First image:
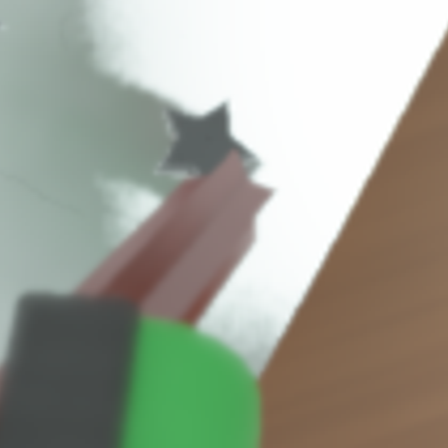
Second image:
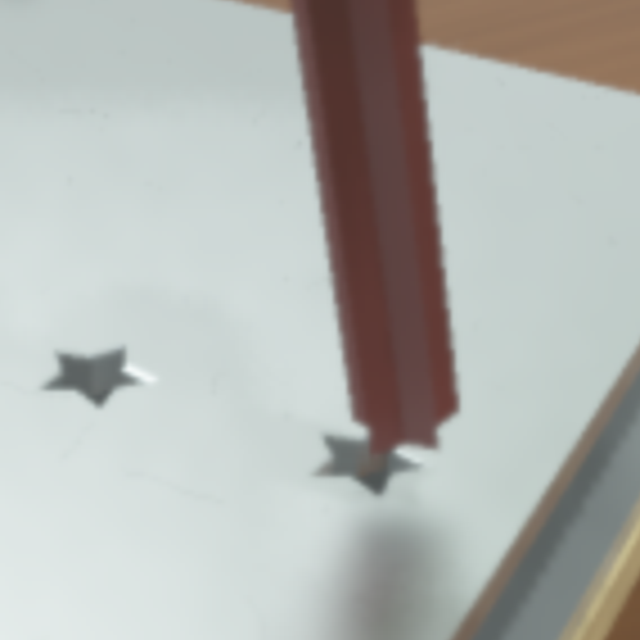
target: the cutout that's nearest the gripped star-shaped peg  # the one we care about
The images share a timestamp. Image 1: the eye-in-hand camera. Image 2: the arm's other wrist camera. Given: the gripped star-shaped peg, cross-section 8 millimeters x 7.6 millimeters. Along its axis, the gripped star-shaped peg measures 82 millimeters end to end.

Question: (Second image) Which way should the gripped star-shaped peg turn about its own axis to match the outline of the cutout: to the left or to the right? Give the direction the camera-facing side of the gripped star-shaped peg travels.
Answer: Left

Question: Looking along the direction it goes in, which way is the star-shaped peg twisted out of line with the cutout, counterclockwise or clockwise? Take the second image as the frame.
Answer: It's twisted 22.7° counterclockwise out of line.

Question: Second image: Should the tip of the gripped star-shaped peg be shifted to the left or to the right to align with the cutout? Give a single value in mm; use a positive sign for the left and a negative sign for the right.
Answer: +2.8

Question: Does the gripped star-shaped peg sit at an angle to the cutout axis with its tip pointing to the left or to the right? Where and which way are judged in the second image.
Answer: Right

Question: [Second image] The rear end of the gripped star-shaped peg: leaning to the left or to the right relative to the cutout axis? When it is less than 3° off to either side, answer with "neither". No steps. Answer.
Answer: Left

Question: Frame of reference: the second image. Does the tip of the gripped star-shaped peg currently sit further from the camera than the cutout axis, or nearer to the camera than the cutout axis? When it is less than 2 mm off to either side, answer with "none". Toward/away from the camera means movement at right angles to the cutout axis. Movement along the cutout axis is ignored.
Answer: Nearer

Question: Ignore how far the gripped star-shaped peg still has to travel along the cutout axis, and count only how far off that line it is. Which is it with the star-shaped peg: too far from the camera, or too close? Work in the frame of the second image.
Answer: Too close to the camera, 2.8 mm.
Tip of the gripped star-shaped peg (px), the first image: (232,197)
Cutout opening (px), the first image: (204,148)
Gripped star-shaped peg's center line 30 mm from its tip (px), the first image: (146,298)
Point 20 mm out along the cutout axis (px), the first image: (193,208)
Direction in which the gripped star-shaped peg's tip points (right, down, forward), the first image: [0.16, -0.42, 0.90]
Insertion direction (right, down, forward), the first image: [-0.01, -0.43, 0.90]
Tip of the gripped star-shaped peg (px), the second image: (406,429)
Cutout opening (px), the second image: (366,458)
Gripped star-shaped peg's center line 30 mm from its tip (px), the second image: (356,43)
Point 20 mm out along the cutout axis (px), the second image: (382,223)
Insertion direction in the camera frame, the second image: [-0.04, 0.80, 0.60]
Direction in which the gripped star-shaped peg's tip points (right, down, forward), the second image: [0.13, 0.80, 0.59]
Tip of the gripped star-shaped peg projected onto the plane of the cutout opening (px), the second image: (401,483)
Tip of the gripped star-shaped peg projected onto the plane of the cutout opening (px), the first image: (234,183)
